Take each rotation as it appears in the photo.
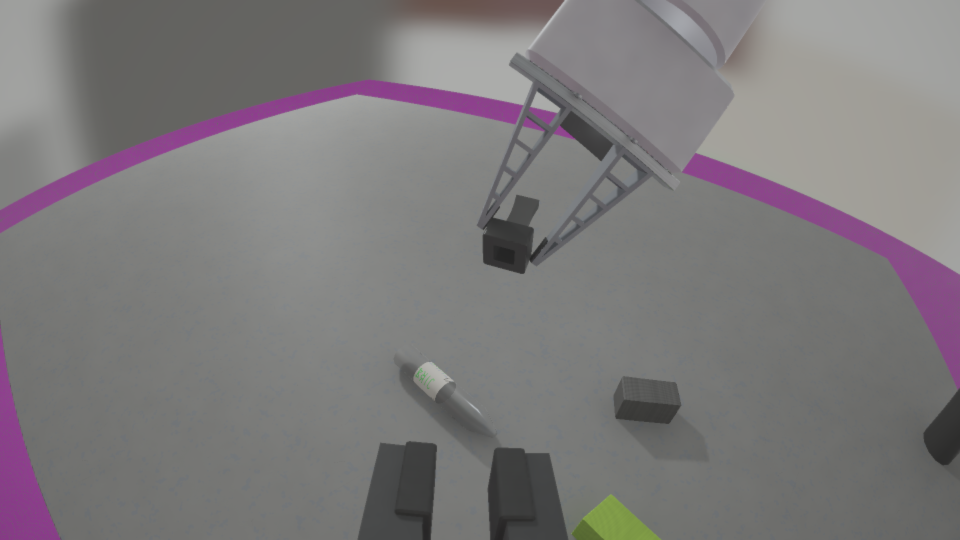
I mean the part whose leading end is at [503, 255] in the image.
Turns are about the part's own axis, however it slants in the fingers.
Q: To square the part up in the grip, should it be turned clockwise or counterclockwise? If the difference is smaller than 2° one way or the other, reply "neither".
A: Clockwise
